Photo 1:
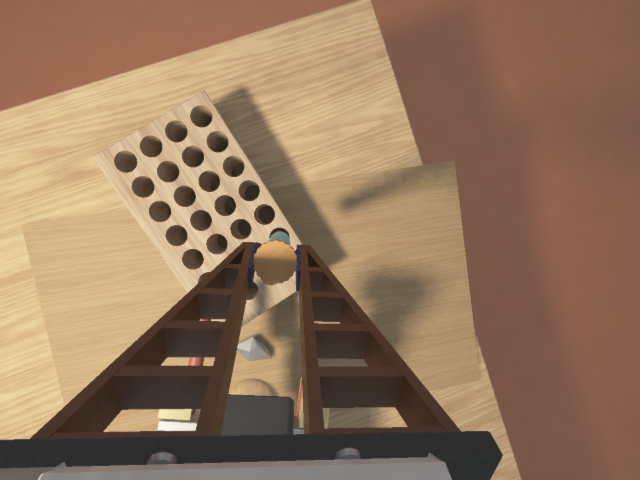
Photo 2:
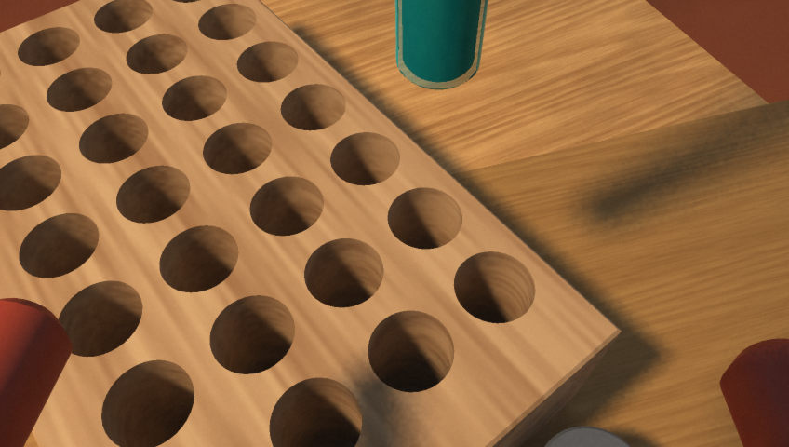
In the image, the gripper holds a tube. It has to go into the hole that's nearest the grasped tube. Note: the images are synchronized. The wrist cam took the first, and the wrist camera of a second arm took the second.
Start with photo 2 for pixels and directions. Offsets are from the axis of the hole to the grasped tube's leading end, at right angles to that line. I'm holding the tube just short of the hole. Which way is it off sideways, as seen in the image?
Right.
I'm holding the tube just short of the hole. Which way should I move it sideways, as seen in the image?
Left.
